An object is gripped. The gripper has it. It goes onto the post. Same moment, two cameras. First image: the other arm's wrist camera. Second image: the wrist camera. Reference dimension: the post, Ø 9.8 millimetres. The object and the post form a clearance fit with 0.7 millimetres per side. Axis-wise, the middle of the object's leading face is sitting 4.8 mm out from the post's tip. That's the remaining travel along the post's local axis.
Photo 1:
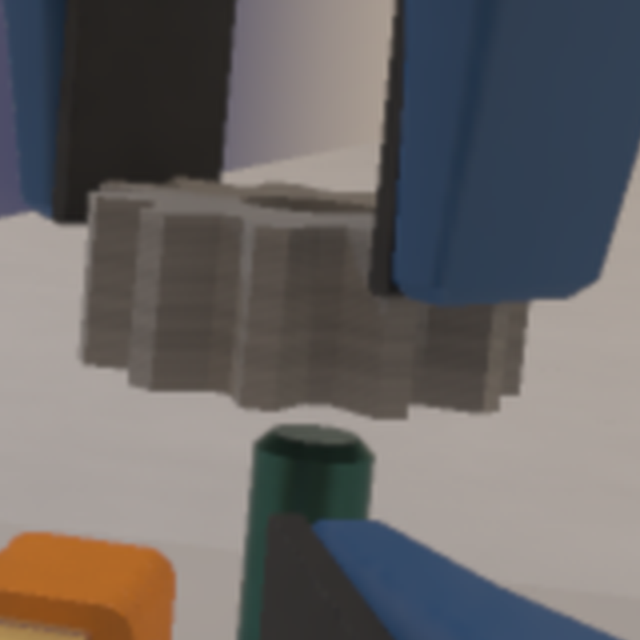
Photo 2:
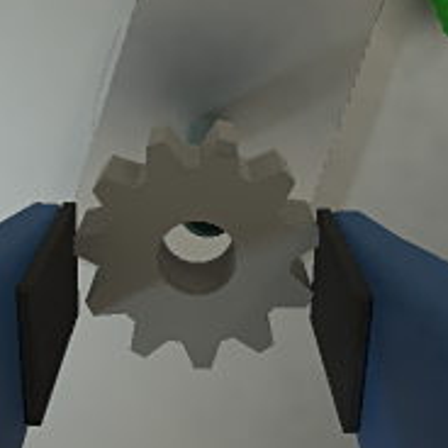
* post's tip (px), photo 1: [315, 433]
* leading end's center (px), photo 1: [294, 372]
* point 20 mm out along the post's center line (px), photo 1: [338, 187]
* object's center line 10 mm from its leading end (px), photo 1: [305, 249]
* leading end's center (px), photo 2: [197, 228]
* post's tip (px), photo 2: [208, 211]
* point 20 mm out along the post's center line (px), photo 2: [209, 254]
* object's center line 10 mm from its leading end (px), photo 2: [197, 250]
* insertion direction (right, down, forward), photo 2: [-0.03, -0.19, 0.98]
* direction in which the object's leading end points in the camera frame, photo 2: [-0.03, -0.19, 0.98]
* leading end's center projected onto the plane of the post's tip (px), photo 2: [197, 219]
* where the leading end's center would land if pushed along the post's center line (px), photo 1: [289, 430]

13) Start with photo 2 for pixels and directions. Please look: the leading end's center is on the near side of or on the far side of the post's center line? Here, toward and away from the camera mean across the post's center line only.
far side

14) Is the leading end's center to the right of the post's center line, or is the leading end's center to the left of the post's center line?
left

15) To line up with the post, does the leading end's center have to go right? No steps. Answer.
yes

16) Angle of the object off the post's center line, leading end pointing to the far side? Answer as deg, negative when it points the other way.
0
